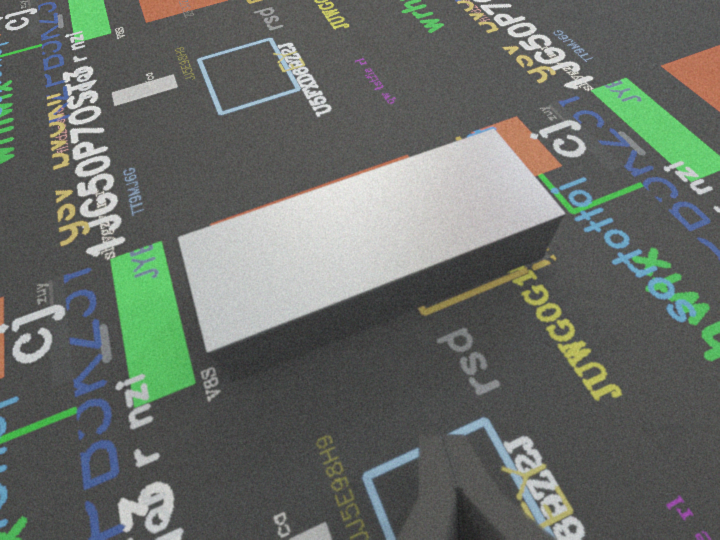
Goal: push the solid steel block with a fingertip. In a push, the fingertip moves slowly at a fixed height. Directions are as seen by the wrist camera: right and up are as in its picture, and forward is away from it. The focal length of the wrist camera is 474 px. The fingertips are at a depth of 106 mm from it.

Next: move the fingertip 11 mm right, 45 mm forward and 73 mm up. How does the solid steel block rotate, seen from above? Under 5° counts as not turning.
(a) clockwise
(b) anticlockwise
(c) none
b

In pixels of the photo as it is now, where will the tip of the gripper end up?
(452, 179)

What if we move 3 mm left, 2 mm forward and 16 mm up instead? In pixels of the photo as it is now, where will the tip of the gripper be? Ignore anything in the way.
(428, 395)
